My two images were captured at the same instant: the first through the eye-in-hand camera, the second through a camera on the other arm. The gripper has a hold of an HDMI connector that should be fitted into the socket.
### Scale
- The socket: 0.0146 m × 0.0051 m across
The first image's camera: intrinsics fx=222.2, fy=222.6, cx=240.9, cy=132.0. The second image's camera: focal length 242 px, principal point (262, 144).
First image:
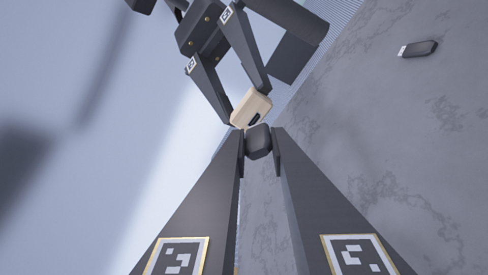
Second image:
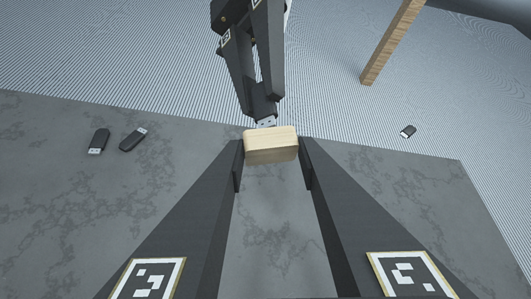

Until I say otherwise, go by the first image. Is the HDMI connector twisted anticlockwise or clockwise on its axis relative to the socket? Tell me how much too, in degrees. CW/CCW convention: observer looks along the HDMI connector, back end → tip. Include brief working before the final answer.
Across its tip, its midline runs from (249, 129) to (264, 122)
Matched to the socket, that would run from (252, 132) to (262, 119)
So it's rolled about 29° clockwise
Answer: Clockwise, 29°
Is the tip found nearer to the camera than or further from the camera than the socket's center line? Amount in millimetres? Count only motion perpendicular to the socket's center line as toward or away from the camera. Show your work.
The first image: tip at (257, 126), socket at (254, 120)
The second image: tip at (267, 128), socket at (270, 139)
Let g be the gap along the axis, d the offset away from the first image's camera, and s the offset to the right in the first image
s ≈ 1.8 mm
In the first image it looks 5.0 mm out along the axis: 0.35 g + 0.94 d - 0.01 s = 5.0
In the second image it looks 8.5 mm out along the axis: 0.86 g - 0.4 d - 0.31 s = 8.5
Solving: g = 11.1 mm, d = 1.2 mm
Answer: Further, 1.2 mm
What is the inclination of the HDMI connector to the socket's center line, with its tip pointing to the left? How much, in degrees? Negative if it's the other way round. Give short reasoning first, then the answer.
Tip at (257, 126)
30 mm back along its center line: (258, 142)
If it were straight, that would be at (258, 141)
The difference has a component of 0.7 px to the left
At about 1.4 px/mm, that's 0.7 / 1.4 = 0.5 mm
Its back end leans asin(0.5 / 30) = 1° that way, so its tip points to the right
Answer: -1
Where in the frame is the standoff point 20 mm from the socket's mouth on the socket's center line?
(255, 129)
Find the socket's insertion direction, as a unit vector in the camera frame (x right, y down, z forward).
[0.03, -0.40, 0.92]
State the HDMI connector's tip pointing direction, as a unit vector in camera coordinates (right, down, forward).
[0.04, -0.42, 0.91]
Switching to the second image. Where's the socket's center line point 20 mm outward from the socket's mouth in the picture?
(266, 117)
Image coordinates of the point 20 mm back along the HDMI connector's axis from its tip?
(264, 108)
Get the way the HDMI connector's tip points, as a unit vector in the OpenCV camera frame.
[0.13, 0.86, -0.50]
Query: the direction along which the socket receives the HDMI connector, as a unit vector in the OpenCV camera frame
[0.16, 0.85, -0.50]
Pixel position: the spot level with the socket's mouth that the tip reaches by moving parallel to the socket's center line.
(270, 140)
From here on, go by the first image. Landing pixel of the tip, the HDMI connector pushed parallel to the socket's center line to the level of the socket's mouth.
(256, 121)
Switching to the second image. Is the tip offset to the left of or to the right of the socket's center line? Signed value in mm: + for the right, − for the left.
-0.6
